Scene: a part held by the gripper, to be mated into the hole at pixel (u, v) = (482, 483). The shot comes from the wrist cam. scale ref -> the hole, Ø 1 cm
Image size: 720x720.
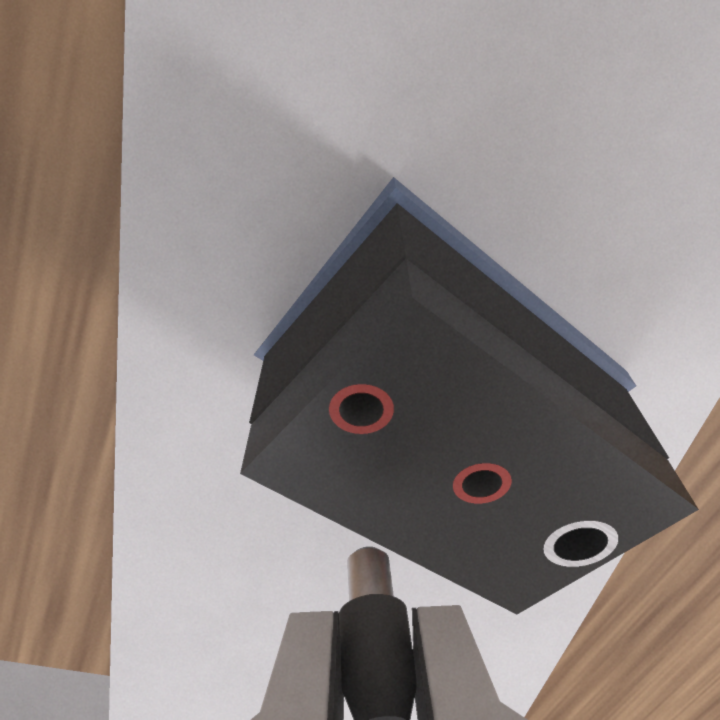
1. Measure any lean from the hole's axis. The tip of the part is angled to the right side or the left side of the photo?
It is angled to the left side.
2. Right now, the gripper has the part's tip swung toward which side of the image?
Left
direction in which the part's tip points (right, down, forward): [-0.07, -0.60, 0.80]
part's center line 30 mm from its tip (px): (380, 693)
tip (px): (367, 555)
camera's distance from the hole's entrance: 14.7 cm
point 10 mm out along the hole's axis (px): (489, 516)
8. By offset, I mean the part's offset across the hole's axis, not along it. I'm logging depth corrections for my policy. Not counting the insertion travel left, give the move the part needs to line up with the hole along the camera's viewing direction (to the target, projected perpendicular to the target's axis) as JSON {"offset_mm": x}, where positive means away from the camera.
{"offset_mm": -3}
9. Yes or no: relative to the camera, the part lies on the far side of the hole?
Yes
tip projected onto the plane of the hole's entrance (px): (366, 502)
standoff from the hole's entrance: 16 mm
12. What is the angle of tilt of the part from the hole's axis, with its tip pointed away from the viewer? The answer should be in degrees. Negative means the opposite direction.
-2
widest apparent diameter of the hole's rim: 41 px
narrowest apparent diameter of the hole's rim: 27 px
